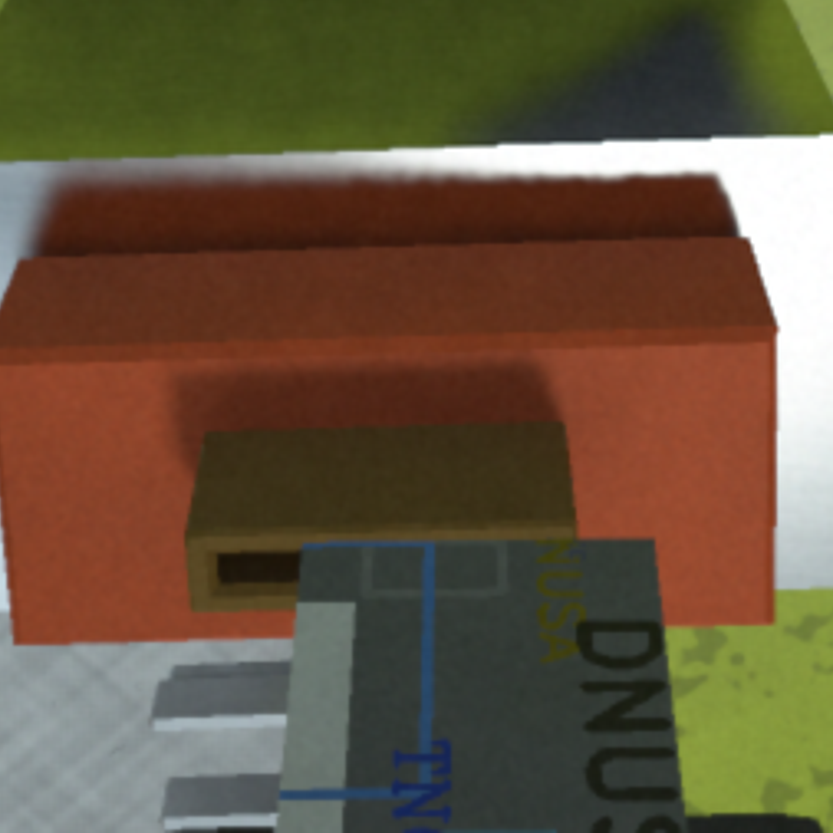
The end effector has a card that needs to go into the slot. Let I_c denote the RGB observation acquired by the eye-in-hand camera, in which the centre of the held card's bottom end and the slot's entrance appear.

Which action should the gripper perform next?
Swing the card's rear end 10 degrees towards the camera, pivoting on its leading end. Move the card 7 mm left and 8 mm away from the camera. Then guide it straight in.
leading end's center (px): (478, 549)
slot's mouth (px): (382, 569)
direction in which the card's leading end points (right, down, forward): [0.01, -0.46, 0.89]
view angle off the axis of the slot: 35 degrees
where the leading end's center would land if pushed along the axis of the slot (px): (475, 471)
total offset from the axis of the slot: 11 mm
